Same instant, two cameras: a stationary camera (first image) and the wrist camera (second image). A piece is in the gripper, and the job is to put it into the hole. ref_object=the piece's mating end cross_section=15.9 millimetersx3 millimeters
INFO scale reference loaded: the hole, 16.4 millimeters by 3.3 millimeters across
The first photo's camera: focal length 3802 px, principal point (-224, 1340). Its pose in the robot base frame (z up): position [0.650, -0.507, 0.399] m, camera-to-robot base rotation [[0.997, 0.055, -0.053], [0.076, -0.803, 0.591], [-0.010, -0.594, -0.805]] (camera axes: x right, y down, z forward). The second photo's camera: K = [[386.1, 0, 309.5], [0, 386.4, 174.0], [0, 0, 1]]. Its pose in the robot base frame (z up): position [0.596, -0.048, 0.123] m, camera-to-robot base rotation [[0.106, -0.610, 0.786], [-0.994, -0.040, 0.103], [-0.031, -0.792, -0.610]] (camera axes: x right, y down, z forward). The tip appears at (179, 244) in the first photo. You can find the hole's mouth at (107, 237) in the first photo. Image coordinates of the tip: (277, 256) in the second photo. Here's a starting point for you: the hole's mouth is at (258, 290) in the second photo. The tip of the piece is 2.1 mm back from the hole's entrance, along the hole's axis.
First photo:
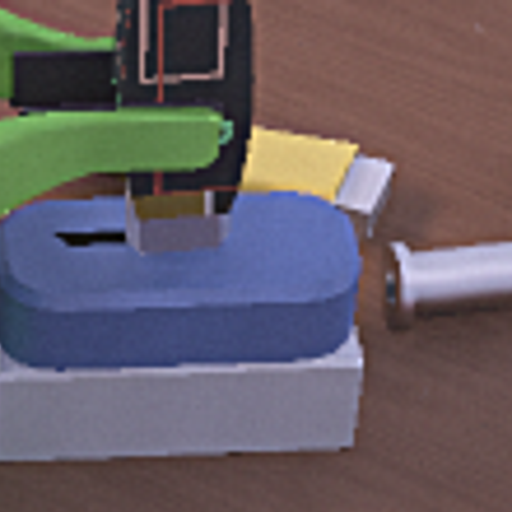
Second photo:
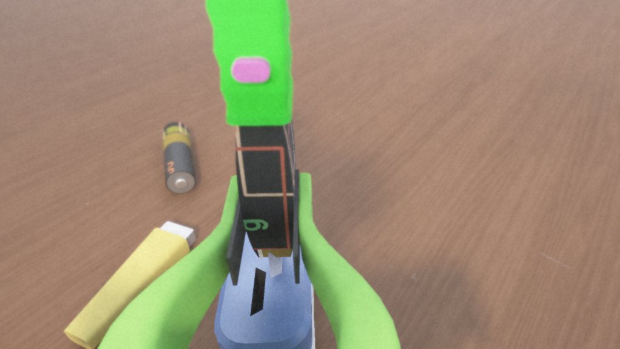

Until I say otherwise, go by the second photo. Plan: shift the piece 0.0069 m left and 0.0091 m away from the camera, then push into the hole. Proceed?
No. That move goes the wrong way. Swing the piece's back end 3 deg away from the camera, pivoting on its tip. Move the piece 0.0069 m left and 0.0091 m toward the camera. Then push it straight in.
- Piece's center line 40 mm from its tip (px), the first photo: (185, 19)
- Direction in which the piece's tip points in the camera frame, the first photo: [0.06, 0.57, 0.82]
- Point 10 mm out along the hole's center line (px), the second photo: (254, 267)
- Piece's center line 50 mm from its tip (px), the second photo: (263, 113)
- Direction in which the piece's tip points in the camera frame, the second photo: [0.01, 0.76, 0.65]
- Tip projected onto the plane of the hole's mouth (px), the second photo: (278, 261)
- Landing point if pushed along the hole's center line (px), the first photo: (178, 256)
